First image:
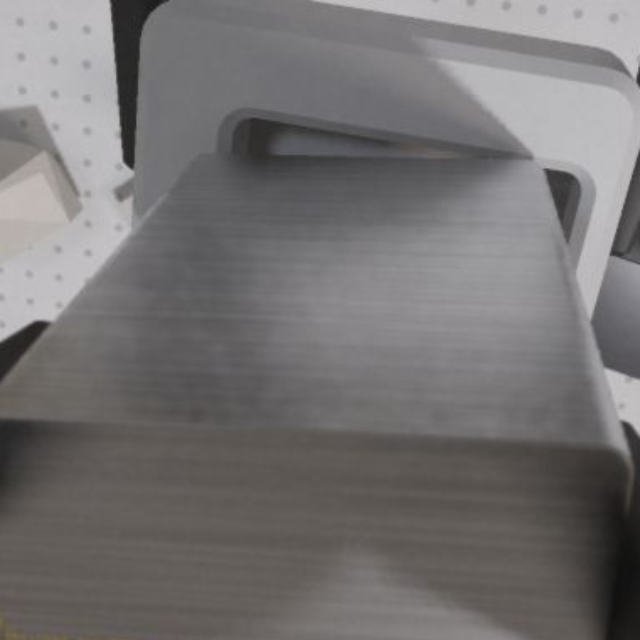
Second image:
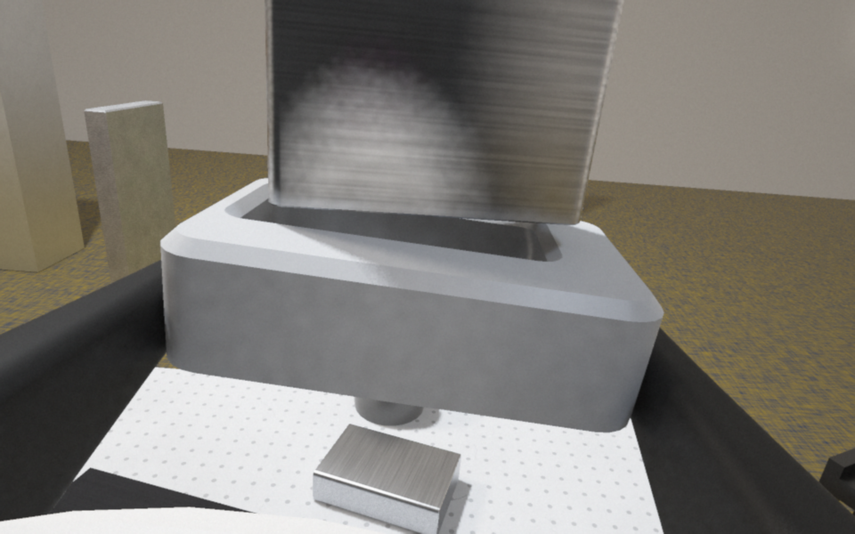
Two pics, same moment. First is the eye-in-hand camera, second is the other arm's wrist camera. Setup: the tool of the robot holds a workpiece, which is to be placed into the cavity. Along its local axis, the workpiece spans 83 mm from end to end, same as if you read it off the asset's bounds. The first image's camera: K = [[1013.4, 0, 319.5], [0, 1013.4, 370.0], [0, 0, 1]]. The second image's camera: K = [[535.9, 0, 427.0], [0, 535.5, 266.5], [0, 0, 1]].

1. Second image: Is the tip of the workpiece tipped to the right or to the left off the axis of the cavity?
right
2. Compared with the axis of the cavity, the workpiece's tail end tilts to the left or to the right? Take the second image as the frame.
left
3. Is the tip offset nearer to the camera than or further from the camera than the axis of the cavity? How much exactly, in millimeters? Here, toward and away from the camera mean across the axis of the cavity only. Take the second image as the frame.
further, 0.4 mm
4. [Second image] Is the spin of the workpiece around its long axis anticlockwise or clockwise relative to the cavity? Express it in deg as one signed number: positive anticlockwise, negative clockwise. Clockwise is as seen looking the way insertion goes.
8
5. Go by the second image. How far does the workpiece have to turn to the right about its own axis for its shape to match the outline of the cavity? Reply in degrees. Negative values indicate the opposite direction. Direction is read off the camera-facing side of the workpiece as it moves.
-8
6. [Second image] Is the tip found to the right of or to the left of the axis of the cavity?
right
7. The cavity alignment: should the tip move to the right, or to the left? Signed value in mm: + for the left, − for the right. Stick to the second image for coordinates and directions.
4.4
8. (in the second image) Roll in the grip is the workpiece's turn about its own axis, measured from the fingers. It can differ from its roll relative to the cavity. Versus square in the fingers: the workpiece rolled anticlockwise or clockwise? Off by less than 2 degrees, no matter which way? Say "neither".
anticlockwise
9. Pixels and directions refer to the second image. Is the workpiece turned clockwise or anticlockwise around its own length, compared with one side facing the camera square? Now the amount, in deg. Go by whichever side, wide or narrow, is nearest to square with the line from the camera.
anticlockwise, 5 degrees
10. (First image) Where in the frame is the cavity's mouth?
(394, 222)
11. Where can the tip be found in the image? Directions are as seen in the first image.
(363, 229)
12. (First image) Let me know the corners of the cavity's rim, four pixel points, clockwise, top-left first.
(231, 117), (587, 178), (549, 323), (218, 262)
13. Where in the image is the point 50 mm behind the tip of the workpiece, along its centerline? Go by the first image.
(329, 372)
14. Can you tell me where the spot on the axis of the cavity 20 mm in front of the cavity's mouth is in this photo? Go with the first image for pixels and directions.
(381, 266)
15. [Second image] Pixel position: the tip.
(424, 199)
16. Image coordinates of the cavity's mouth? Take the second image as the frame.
(399, 216)
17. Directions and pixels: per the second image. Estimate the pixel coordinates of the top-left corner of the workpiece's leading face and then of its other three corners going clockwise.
(288, 176), (546, 194), (584, 226), (265, 206)
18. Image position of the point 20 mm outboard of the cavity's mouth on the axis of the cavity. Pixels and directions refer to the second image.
(411, 108)
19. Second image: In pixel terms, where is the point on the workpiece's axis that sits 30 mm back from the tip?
(440, 26)
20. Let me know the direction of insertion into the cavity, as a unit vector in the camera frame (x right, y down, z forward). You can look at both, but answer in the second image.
[-0.13, 0.92, 0.36]
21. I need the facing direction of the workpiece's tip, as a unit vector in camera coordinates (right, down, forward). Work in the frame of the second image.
[-0.09, 0.93, 0.36]
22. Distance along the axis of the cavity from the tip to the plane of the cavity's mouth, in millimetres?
3.9 mm
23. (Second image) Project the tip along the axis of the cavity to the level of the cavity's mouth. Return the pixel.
(422, 219)
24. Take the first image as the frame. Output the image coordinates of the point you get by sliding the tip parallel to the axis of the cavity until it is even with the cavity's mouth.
(366, 221)
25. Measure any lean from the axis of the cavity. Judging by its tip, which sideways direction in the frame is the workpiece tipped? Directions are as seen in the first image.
Left
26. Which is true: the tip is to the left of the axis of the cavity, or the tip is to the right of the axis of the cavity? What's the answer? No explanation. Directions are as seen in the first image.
left
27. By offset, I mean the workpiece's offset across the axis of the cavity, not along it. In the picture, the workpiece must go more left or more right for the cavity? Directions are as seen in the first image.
More right
